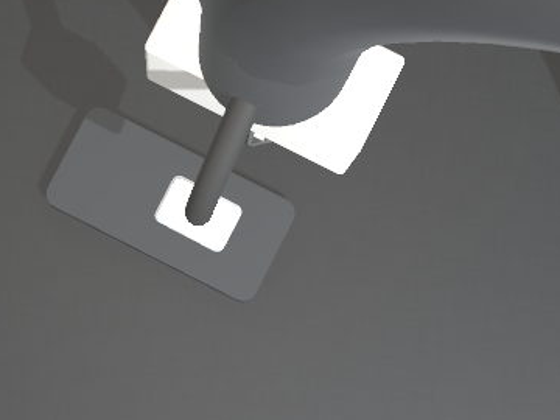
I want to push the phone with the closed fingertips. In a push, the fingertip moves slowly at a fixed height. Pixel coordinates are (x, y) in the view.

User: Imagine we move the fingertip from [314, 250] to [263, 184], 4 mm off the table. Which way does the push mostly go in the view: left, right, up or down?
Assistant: up

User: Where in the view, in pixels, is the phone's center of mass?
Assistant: [170, 204]

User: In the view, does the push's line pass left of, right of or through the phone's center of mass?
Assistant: Right of it

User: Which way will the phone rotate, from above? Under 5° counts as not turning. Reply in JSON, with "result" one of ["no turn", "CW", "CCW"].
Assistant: {"result": "CCW"}
